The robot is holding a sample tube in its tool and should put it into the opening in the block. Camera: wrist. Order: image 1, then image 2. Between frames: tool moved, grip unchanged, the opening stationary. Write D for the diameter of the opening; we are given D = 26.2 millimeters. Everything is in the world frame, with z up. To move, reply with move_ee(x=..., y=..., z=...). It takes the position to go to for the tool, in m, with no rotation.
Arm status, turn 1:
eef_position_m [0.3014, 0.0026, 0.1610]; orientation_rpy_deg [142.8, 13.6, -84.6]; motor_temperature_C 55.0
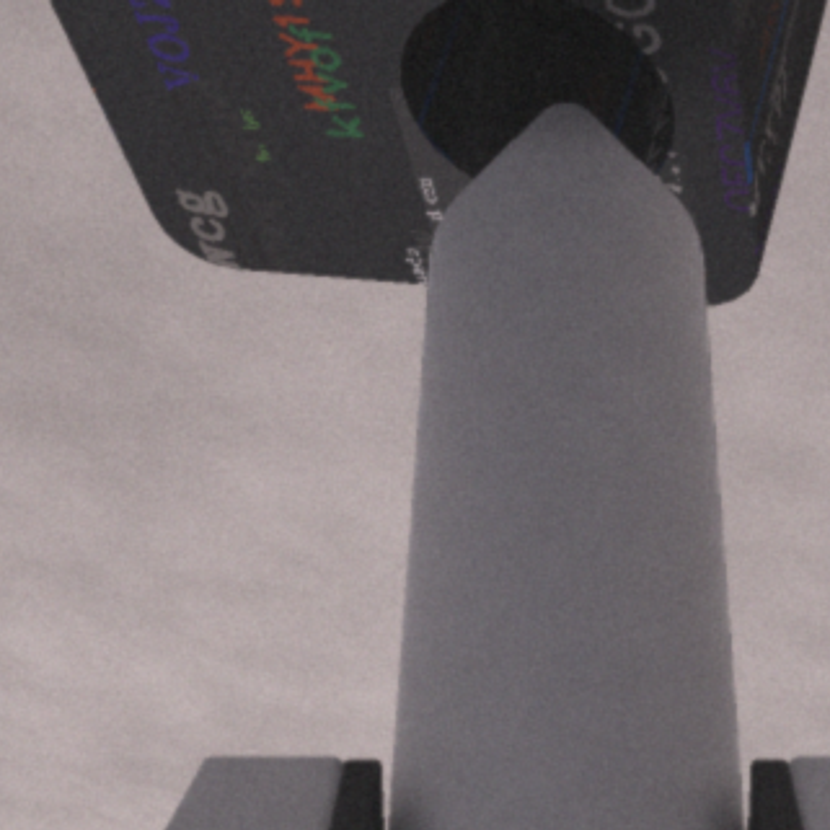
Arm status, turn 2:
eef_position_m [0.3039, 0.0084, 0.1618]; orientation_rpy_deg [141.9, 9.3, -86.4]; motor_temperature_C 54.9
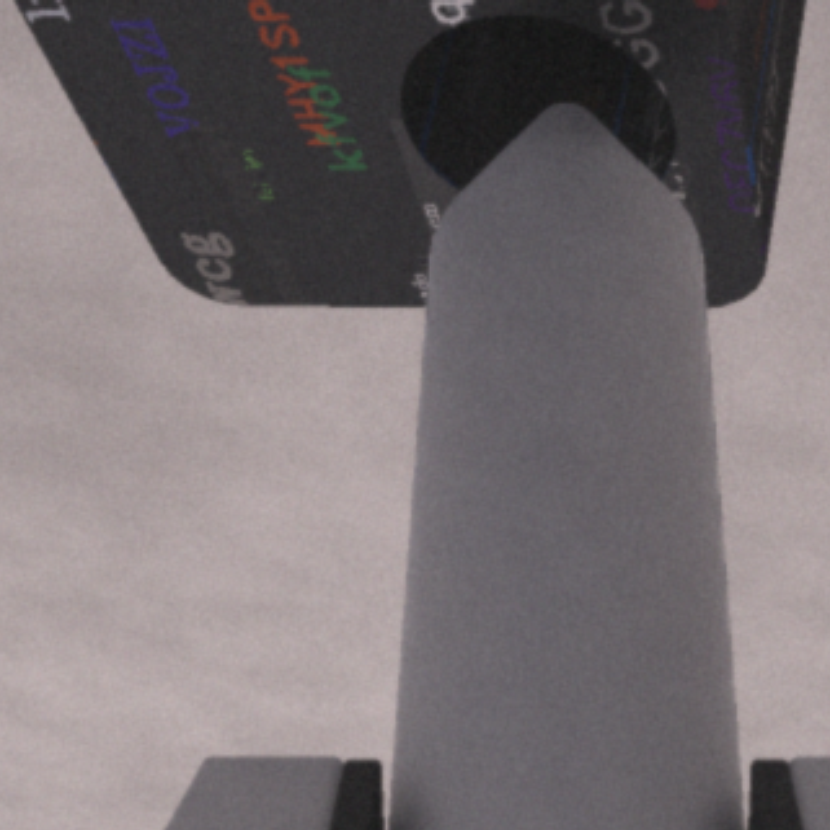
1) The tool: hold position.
move_ee(x=0.3039, y=0.0084, z=0.1618)
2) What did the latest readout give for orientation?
[141.9, 9.3, -86.4]
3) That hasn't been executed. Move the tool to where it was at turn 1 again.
move_ee(x=0.3014, y=0.0026, z=0.1610)
